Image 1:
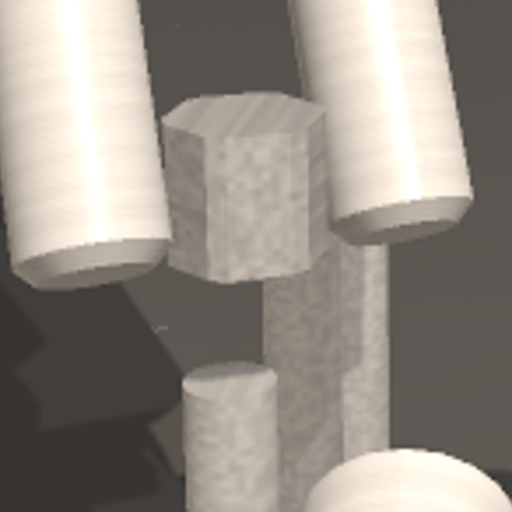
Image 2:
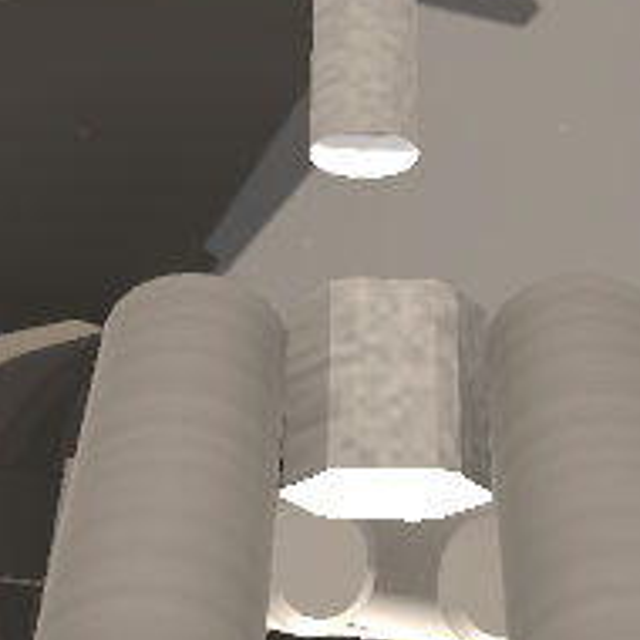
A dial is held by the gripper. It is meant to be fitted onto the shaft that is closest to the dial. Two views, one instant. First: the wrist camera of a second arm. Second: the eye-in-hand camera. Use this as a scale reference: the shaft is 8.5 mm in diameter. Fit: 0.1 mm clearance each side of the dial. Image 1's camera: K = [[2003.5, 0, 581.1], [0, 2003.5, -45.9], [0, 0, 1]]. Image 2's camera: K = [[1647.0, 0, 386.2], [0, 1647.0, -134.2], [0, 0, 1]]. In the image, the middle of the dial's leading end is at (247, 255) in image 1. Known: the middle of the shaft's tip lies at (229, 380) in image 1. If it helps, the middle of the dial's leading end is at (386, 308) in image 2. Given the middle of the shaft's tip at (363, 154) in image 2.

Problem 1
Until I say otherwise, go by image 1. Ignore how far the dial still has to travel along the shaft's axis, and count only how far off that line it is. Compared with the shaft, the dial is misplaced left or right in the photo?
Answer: Right
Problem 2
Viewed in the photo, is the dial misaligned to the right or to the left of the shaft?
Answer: Right
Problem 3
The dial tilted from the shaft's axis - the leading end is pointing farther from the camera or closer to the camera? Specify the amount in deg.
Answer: 0.0°
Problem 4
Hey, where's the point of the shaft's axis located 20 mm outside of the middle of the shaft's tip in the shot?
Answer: (224, 171)
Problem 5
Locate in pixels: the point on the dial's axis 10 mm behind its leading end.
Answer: (244, 149)
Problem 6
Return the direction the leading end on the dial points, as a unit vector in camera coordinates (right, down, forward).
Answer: [-0.01, 0.98, 0.21]
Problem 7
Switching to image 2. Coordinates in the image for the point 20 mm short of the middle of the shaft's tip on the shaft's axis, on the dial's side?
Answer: (361, 415)
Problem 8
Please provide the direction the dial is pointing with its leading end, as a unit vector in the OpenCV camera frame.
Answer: [0.00, -0.82, 0.57]
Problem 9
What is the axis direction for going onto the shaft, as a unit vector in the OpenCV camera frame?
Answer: [0.00, -0.82, 0.57]
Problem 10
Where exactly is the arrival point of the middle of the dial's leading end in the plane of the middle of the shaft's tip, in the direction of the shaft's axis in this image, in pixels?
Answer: (386, 158)
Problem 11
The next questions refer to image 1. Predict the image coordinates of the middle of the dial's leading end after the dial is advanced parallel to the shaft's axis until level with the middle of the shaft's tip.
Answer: (250, 380)
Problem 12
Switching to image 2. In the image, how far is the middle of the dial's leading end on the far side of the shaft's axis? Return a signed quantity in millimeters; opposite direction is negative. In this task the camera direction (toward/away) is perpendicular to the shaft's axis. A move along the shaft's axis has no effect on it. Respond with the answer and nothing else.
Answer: 1
